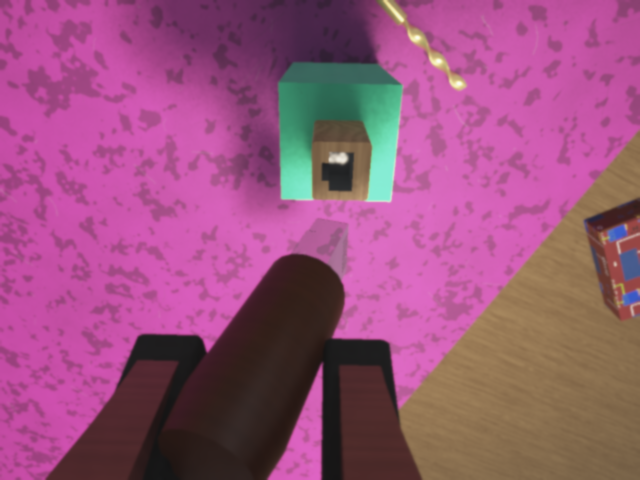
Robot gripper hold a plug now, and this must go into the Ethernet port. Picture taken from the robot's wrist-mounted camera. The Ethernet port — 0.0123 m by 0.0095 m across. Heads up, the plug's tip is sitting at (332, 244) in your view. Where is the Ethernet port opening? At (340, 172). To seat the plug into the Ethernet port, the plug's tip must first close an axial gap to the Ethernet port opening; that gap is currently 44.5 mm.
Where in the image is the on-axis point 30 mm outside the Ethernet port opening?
(345, 214)
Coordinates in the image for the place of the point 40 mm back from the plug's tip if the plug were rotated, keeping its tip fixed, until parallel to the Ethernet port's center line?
(337, 411)
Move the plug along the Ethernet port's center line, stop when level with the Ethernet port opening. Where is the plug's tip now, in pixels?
(330, 172)
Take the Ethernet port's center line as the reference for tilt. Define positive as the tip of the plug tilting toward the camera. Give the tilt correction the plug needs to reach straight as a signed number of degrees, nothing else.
-3
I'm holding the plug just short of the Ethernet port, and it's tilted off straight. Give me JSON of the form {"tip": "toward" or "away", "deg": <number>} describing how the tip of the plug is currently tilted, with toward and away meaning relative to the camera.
{"tip": "toward", "deg": 3}
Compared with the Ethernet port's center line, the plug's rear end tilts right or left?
Left
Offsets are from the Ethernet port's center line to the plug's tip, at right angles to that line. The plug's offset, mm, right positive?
-3.3 mm
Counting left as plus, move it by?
-3.3 mm
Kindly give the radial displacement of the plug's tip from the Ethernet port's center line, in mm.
3.3 mm
